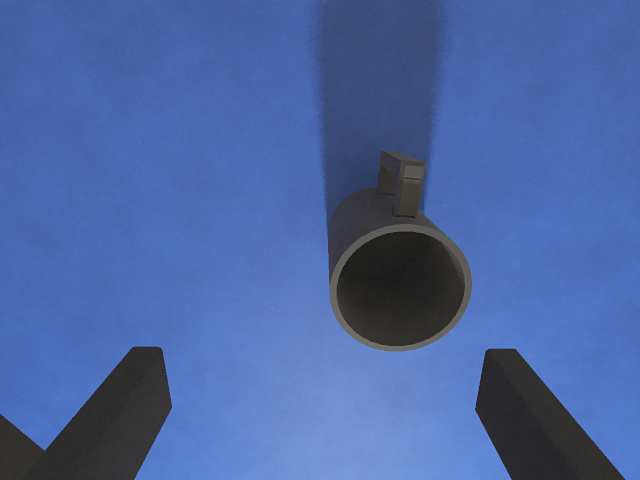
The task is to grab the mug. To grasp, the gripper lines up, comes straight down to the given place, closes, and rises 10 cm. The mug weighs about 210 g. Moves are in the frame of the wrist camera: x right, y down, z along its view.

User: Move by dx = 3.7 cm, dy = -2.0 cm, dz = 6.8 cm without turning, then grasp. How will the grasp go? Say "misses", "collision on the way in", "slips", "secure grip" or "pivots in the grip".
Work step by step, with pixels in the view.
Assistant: Open fingertips: [304, 283] and [492, 283]
Their height above the table: 10.0 cm
Way in: clear.
Between the pads: nothing. They close 0.4 cm short of it.
Answer: misses
